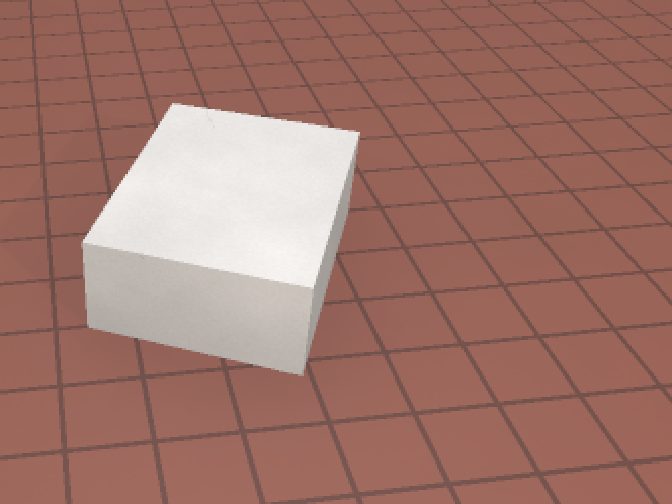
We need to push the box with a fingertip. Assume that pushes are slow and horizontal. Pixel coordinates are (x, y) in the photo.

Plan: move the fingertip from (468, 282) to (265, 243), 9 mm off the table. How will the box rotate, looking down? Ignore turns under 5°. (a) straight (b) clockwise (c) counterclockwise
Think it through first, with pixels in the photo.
In the photo, it goes mostly left.
The center of mass is at (230, 224). Projected to the push's height, it's at (229, 237).
The push's line passes through the center of mass.
Pushing left, through the center of mass, slides it with almost no turn.
Answer: a
